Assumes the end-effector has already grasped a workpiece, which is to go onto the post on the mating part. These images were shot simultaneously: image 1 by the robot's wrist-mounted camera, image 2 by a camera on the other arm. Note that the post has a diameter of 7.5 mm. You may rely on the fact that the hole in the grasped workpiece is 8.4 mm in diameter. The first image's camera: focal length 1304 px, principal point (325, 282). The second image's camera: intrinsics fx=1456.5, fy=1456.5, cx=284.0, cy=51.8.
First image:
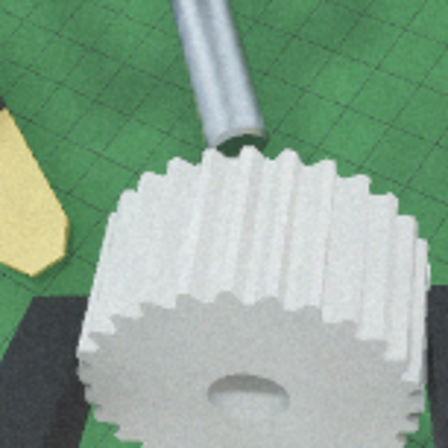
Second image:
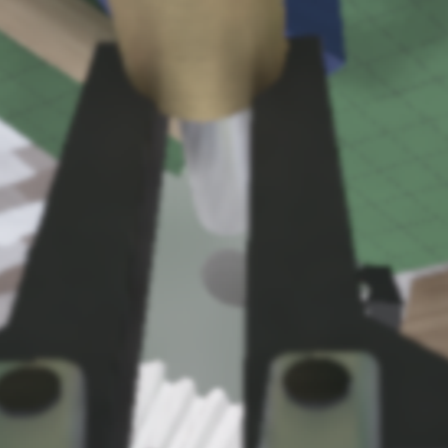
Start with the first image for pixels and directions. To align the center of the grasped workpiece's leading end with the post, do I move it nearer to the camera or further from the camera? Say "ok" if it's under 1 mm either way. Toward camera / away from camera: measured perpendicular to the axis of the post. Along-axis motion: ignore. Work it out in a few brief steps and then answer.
The first image: leading end at (268, 258), post at (240, 149)
The second image: leading end at (234, 277), post at (228, 206)
Let g be the gap along the axis, d the offset away from the first image's camera, and s the offset to the right in the first image
s ≈ -0.1 mm
In the first image it looks 12.3 mm out along the axis: 0.86 g + 0.51 d = 12.3
In the second image it looks 8.7 mm out along the axis: 0.38 g - 0.91 d + 0.17 s = 8.7
Solving: g = 16.0 mm, d = -2.9 mm
Final answer: further

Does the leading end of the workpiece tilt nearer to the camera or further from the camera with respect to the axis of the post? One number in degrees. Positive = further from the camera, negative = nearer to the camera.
+15
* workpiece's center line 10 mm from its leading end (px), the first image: (257, 332)
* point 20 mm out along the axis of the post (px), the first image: (280, 300)
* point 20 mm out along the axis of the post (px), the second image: (237, 266)
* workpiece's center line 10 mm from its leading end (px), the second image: (213, 319)
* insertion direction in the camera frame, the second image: [-0.02, -0.47, -0.88]
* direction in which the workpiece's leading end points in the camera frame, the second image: [0.29, -0.65, -0.71]
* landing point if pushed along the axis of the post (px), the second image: (226, 230)
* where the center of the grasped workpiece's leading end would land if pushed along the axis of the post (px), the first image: (235, 136)

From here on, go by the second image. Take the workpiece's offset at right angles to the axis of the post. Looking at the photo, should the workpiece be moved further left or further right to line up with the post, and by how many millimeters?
Further right, 0.7 mm

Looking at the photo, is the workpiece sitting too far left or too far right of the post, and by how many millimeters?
Too far left, 0.7 mm
